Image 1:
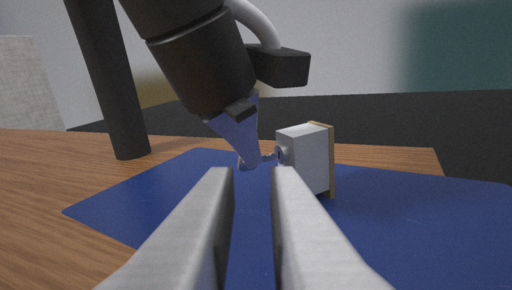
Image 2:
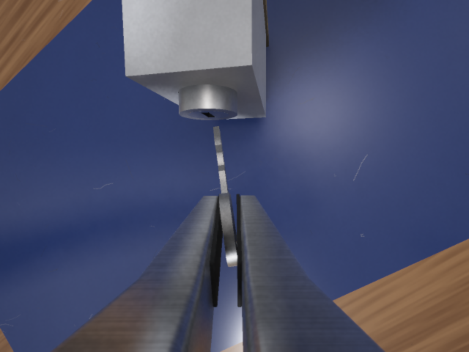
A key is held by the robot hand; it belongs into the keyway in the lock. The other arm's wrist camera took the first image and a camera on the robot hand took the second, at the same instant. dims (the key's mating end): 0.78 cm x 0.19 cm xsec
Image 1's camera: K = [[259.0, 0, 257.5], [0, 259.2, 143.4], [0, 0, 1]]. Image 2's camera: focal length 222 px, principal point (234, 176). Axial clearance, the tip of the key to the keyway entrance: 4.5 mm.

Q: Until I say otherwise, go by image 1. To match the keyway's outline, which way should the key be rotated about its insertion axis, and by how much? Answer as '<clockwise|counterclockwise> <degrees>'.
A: counterclockwise 10
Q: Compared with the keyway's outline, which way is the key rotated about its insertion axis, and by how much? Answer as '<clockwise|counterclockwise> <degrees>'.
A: clockwise 10
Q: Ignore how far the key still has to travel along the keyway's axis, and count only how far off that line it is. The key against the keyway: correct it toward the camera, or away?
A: away
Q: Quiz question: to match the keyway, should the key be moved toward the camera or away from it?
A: Away from it
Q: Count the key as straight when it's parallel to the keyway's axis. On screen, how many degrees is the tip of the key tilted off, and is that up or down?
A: 6°, down
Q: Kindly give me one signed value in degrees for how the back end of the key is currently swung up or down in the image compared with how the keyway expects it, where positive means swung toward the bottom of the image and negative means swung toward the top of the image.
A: -6°
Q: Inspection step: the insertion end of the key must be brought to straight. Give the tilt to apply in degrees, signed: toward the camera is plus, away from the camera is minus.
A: 13°
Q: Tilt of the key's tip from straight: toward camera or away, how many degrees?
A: Away, 13°
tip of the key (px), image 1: (276, 155)
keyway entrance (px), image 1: (279, 154)
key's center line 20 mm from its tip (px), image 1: (260, 158)
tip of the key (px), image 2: (216, 127)
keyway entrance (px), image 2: (208, 114)
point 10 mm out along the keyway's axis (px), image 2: (209, 144)
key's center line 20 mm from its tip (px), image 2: (224, 186)
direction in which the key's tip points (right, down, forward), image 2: [-0.14, -0.98, 0.14]
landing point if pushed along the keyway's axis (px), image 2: (216, 114)
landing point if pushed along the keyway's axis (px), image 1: (280, 154)
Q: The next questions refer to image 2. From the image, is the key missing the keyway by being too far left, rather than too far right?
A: No
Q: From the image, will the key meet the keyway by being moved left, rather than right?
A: Yes
